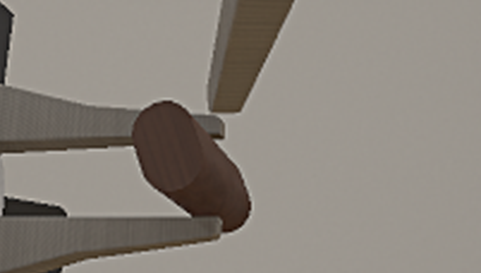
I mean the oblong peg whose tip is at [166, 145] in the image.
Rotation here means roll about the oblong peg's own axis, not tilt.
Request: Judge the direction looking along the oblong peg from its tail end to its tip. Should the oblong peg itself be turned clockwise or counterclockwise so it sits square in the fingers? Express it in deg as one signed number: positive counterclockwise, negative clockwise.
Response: 21
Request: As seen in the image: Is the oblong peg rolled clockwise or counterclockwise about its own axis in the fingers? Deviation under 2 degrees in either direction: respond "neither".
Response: Counterclockwise
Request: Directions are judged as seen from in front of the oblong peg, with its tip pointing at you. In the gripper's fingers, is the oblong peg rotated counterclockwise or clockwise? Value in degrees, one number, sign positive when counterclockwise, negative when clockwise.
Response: 21
